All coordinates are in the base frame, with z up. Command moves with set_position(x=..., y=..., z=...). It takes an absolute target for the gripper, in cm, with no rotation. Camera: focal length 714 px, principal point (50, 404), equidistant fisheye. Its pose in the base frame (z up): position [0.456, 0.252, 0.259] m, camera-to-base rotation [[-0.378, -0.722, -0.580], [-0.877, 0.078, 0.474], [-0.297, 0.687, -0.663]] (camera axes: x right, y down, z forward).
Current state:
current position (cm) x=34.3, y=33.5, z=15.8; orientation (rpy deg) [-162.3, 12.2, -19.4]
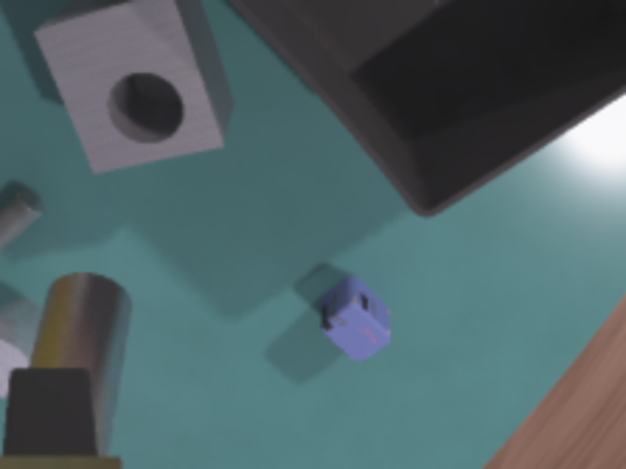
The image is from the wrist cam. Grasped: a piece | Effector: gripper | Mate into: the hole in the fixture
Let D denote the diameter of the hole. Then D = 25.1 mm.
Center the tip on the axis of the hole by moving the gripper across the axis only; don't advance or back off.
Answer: set_position(x=37.0, y=32.4, z=15.8)
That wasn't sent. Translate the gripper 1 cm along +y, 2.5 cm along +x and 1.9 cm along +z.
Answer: set_position(x=36.8, y=34.5, z=17.7)
